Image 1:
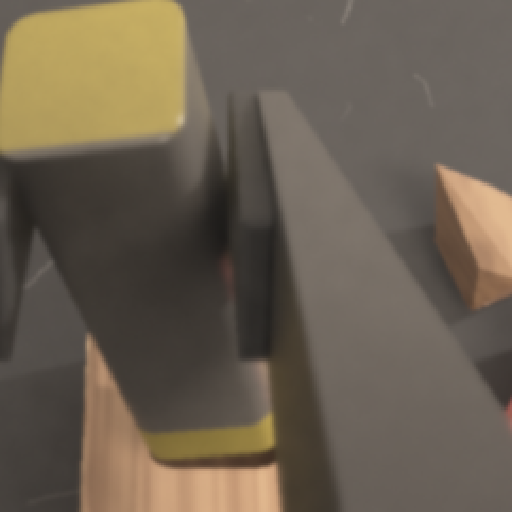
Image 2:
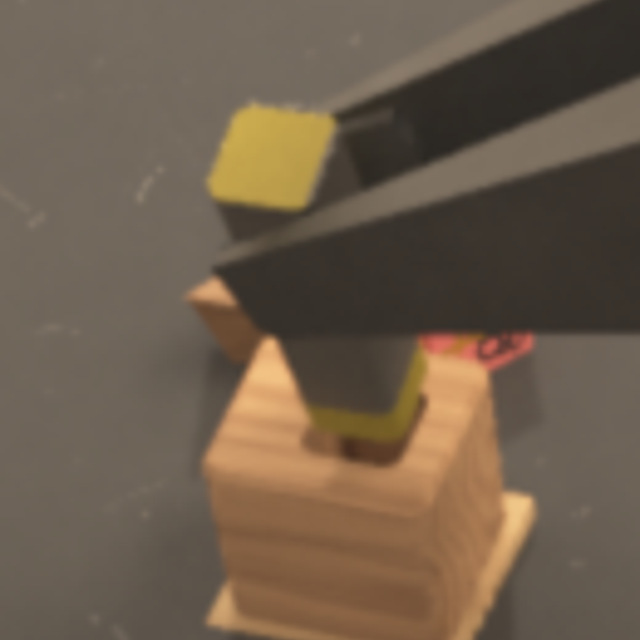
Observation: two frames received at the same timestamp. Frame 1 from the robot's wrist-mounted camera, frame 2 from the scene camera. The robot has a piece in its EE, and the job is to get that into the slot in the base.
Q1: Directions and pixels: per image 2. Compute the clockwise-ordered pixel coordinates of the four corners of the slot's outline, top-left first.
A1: [332, 373], [434, 392], [398, 471], [295, 451]
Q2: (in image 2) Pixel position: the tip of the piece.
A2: [369, 392]
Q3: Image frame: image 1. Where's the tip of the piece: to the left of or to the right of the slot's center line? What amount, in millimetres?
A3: 0.4 mm left
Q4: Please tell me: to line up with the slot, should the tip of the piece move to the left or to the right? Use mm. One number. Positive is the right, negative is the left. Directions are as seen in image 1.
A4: 0.4
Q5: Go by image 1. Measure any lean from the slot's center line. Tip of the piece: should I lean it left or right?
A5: Left.
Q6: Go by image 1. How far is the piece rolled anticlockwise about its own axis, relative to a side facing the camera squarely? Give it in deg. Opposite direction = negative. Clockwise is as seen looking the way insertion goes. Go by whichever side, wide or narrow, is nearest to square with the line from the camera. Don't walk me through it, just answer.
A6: -19
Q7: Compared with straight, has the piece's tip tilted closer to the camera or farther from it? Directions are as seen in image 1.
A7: Closer to the camera.
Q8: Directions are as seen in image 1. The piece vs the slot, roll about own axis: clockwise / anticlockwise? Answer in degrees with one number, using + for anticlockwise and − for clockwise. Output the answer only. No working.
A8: 0
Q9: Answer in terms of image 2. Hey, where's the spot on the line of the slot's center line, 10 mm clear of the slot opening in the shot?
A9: [356, 372]
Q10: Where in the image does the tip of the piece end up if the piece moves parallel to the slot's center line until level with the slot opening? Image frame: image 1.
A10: [209, 414]
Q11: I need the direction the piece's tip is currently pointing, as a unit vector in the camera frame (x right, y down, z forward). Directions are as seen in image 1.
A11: [0.20, 0.67, 0.72]
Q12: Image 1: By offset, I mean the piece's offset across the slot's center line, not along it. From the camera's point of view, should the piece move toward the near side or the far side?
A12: Toward the far side.
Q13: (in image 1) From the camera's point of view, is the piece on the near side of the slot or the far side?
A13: The near side.
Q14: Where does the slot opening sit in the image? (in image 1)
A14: [214, 400]
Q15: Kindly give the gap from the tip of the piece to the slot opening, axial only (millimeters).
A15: 6.9
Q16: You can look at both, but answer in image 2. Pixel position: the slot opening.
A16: [364, 421]
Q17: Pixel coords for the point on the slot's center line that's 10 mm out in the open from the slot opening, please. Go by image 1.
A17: [216, 363]
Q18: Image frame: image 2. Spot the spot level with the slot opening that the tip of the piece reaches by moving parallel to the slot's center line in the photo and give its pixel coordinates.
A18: [374, 426]
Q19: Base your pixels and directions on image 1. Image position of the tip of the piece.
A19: [211, 390]
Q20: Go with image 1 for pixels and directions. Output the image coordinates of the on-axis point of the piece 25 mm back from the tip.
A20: [166, 271]
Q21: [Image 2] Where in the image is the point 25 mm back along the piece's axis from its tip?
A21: [327, 289]
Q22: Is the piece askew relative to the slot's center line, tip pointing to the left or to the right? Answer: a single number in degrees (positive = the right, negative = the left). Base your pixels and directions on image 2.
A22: 8
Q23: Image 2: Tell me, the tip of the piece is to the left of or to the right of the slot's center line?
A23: right
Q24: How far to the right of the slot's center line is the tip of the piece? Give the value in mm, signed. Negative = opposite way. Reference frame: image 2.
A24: 1.3
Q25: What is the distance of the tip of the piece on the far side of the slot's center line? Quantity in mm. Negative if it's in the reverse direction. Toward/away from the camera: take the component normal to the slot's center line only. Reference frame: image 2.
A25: -1.2
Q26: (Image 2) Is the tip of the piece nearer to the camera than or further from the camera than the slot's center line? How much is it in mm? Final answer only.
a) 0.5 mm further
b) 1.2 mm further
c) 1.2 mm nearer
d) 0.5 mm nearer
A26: c
